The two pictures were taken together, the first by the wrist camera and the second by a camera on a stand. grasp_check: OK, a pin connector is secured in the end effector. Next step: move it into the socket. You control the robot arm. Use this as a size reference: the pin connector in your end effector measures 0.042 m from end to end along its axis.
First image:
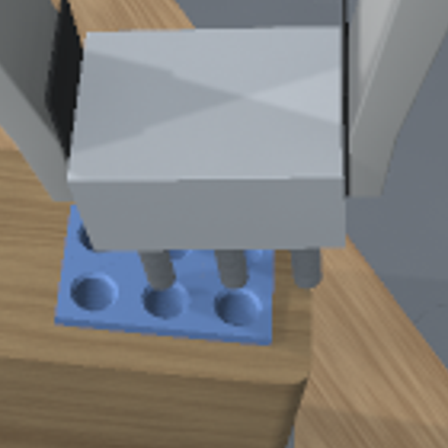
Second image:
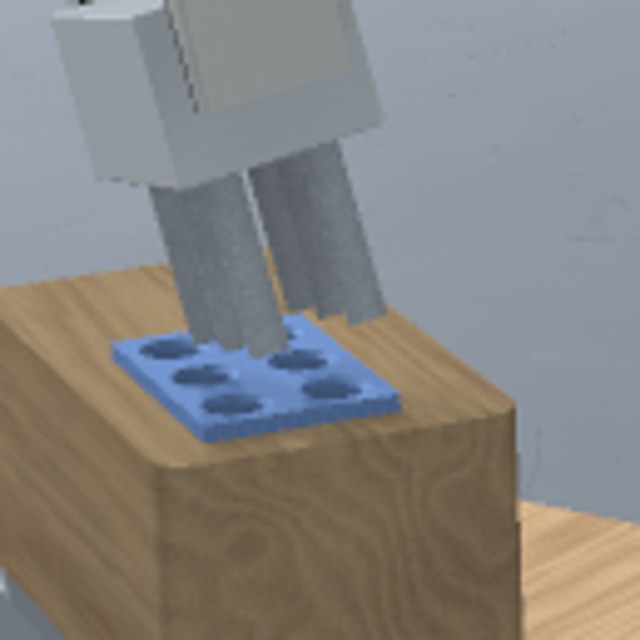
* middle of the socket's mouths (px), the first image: (168, 270)
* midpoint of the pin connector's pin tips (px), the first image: (235, 244)
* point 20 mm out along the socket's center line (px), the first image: (178, 194)
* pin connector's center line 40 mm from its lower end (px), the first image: (209, 108)
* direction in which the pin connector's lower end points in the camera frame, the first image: [-0.02, 0.52, 0.85]
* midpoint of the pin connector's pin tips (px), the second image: (288, 329)
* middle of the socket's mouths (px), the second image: (253, 367)
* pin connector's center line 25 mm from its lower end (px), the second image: (230, 124)
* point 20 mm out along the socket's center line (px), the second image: (246, 204)
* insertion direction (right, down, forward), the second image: [0.02, 0.99, 0.14]
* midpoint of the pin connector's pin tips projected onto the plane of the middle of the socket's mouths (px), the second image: (291, 390)
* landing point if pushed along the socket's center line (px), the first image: (230, 270)
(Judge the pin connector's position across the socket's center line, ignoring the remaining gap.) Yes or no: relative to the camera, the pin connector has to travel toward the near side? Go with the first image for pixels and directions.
Yes
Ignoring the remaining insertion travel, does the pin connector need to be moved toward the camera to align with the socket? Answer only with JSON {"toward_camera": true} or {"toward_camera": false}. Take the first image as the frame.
{"toward_camera": true}
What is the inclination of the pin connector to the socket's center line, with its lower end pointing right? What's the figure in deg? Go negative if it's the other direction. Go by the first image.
11
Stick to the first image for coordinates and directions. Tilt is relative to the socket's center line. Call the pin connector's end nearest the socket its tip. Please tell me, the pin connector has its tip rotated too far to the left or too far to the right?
Too far to the right.
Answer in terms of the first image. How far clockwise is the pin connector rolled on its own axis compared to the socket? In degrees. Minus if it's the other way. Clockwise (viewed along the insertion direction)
0
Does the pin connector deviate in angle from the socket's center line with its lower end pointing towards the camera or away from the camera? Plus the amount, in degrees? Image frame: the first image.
away, 11°
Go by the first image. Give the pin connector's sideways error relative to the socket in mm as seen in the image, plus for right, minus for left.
+10.4 mm
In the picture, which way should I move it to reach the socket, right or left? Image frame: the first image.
left
